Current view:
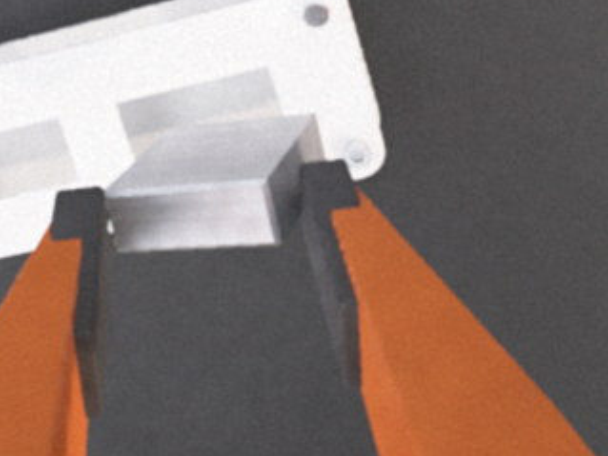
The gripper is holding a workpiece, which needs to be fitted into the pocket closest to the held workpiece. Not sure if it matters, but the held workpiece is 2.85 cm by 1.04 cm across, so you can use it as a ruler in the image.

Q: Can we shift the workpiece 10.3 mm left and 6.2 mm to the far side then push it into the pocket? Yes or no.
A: No. Tilt the workpiece's rear end 15° right, pivoting on its leading end. Turn it 3° counterclockwise, as seen from its rear end. Then make that move, and guide it straight in.
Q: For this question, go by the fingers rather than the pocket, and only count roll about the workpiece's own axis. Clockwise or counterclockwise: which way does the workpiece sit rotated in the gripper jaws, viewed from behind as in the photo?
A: Counterclockwise
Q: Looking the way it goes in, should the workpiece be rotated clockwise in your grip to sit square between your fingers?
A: Yes
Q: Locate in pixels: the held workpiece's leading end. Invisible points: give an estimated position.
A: [249, 145]
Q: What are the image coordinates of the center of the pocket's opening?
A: [200, 120]
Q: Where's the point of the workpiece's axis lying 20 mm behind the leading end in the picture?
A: [210, 191]
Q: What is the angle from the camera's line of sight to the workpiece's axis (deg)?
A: 29
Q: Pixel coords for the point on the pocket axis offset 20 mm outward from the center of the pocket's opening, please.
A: [187, 165]
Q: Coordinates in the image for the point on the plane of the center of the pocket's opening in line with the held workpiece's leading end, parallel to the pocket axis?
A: [255, 104]
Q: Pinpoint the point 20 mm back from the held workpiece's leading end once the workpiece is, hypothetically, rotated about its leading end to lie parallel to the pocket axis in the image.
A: [240, 199]
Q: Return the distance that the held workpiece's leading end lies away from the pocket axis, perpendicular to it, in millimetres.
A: 12.0
